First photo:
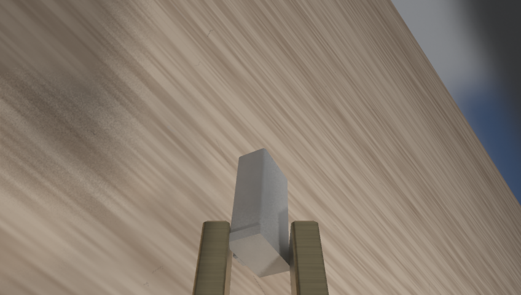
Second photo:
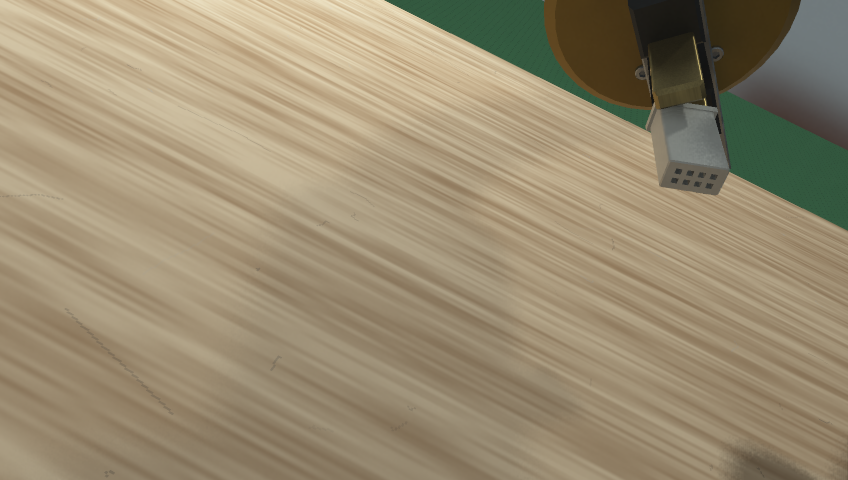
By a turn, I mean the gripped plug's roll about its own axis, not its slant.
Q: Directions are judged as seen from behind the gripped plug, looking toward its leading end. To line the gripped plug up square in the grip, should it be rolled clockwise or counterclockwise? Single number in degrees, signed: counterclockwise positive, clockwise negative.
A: -28.2
